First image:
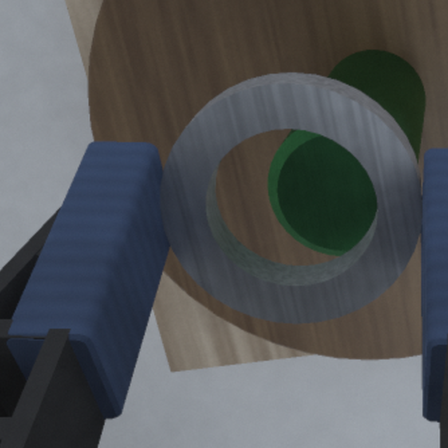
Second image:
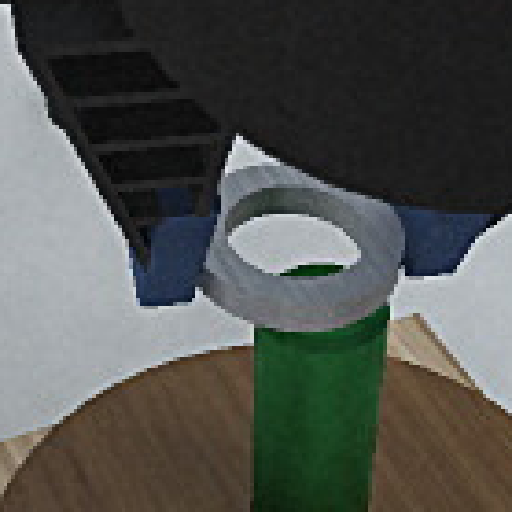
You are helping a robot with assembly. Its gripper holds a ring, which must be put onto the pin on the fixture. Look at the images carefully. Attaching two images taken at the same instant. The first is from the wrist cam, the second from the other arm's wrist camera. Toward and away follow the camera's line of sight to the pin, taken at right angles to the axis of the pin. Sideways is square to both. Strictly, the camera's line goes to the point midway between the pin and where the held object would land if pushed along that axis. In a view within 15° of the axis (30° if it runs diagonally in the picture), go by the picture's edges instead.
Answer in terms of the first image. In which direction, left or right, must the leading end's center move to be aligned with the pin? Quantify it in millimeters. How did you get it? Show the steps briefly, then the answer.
Leading end at [297, 193], pin at [339, 193]
Gap along the axis ≈ 8.0 mm
Pushed straight on, it lands at [306, 175]
Its miss has a component of 36.9 px left
Scale that way ≈ 6.3 px/mm
Offset = 36.9 / 6.3 = 5.9 mm
Answer: 5.9 mm right
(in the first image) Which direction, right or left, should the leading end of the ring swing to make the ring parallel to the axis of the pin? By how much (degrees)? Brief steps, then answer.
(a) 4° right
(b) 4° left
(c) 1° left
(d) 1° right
Leading end at [297, 193]
10 mm back along its center line: [288, 221]
If it were straight, that would be at [284, 218]
The difference has a component of 5.0 px right
At about 7.3 px/mm, that's 5.0 / 7.3 = 0.7 mm
Its rear end leans asin(0.7 / 10) = 4° that way, so its leading end points left
Answer: a
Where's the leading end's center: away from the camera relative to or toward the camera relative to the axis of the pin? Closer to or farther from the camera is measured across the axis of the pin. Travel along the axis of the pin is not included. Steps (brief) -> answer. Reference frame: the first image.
The first image: leading end at [297, 193], pin at [339, 193]
The second image: leading end at [292, 258], pin at [323, 299]
Let g be the gap along the axis, d the offset away from the first image's camera, and s the offset to the right in the first image
s ≈ -5.9 mm
In the first image it looks 2.1 mm out along the axis: 0.38 g + 0.92 d + 0.06 s = 2.1
In the second image it looks 6.7 mm out along the axis: 0.76 g - 0.65 d - 0.05 s = 6.7
Solving: g = 7.9 mm, d = -0.6 mm
Answer: Toward
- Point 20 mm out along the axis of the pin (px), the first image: [319, 245]
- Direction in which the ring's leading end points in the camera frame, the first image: [-0.02, -0.33, 0.94]
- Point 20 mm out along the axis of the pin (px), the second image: [329, 208]
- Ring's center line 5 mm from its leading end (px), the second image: [295, 236]
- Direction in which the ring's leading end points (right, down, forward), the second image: [-0.06, 0.67, 0.74]
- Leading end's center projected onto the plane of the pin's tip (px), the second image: [290, 293]
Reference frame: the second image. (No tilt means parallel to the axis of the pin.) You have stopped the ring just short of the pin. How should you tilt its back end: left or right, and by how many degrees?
Left, 4°
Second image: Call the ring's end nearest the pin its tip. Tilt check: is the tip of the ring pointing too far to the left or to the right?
left
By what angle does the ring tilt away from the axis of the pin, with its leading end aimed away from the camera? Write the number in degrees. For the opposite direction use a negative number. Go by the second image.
1
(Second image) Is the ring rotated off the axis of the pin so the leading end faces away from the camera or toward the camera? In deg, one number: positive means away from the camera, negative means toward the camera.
1
